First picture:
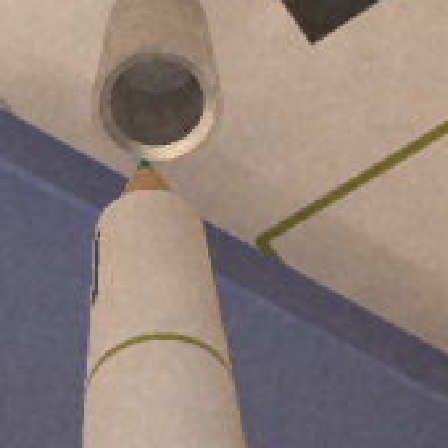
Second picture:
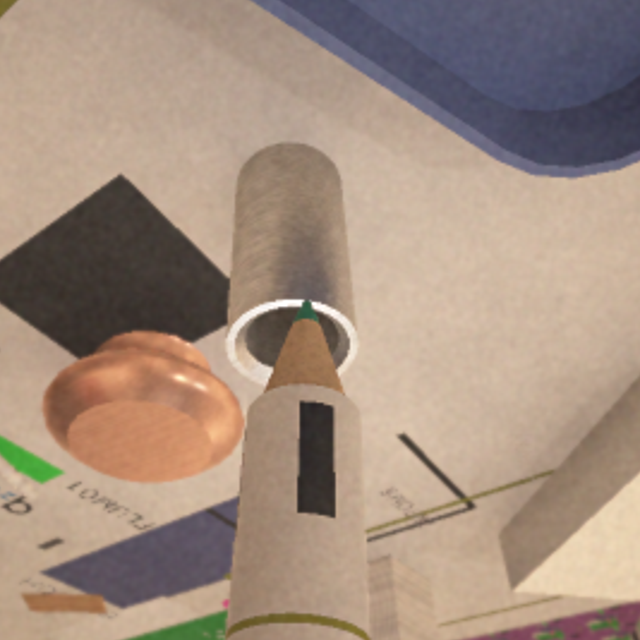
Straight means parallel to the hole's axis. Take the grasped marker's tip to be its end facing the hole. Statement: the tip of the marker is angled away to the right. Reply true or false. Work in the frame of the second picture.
true
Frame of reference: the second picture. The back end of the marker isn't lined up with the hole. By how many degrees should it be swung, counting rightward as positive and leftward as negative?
+2.7°
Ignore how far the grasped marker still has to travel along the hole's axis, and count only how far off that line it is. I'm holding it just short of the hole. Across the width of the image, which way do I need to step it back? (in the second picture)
To the left.
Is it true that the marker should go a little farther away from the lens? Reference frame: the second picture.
Yes
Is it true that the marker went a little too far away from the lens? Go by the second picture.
No
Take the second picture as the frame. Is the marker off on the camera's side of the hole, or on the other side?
the camera's side
